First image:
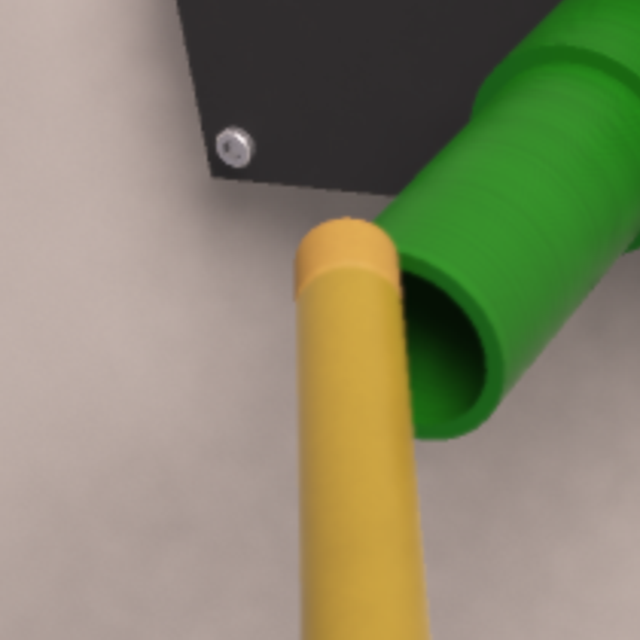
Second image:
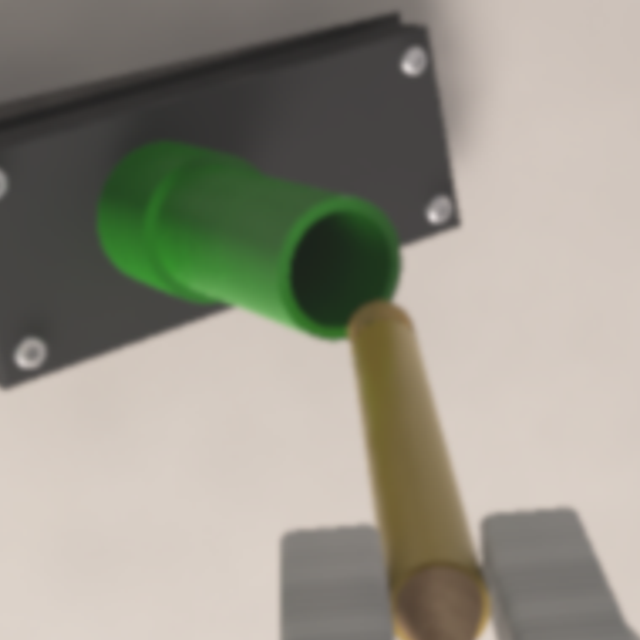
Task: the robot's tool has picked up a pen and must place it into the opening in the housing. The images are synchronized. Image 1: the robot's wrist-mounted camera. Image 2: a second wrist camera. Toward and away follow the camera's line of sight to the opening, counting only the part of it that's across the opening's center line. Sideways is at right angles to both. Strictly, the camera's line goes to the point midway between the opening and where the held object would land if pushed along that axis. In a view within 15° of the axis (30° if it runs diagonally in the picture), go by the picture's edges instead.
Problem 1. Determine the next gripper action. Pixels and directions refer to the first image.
Swing the pen's back end 22° left and 20° to the far side, pivoting on its leading end. Shift the pen 9.5 mm right and 4.9 mm to the far side. Then push it straight in.
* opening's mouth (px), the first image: [403, 347]
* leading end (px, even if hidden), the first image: [345, 258]
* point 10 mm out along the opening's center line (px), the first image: [354, 402]
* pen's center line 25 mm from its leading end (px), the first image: [353, 406]
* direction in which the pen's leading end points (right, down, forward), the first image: [0.00, -0.56, 0.83]
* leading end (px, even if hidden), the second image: [381, 331]
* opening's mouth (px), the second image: [341, 269]
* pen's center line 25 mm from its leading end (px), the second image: [393, 390]
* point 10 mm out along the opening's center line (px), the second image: [379, 281]
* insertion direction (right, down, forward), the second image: [-0.51, -0.09, 0.85]
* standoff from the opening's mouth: 2.0 mm
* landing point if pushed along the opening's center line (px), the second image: [373, 328]
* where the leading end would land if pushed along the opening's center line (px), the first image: [355, 248]
